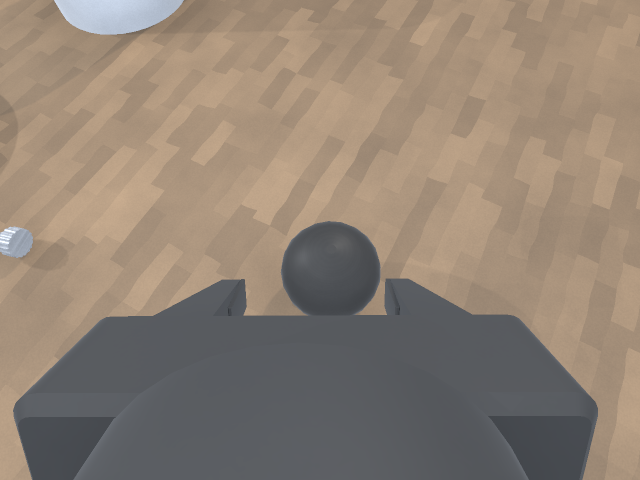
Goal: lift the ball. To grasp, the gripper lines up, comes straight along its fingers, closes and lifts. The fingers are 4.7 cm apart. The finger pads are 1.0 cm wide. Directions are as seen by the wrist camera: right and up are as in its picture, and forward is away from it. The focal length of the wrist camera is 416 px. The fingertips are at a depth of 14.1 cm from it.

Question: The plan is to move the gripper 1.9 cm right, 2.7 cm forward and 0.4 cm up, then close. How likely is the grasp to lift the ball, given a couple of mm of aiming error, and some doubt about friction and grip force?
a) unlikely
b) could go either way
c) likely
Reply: a

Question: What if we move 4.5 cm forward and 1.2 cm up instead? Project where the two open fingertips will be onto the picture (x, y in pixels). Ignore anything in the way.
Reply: [263, 253] and [368, 253]

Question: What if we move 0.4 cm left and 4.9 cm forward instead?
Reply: [256, 279] and [359, 278]

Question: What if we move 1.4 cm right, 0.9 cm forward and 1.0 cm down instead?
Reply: [290, 317] and [420, 316]

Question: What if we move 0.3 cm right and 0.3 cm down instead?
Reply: [254, 302] and [393, 301]

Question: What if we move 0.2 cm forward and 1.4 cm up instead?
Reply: [247, 252] and [383, 251]

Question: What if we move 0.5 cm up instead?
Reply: [246, 278] and [384, 277]

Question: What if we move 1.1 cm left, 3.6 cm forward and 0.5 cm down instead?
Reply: [236, 294] and [346, 294]

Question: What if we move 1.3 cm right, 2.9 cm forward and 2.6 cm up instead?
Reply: [290, 221] and [404, 220]
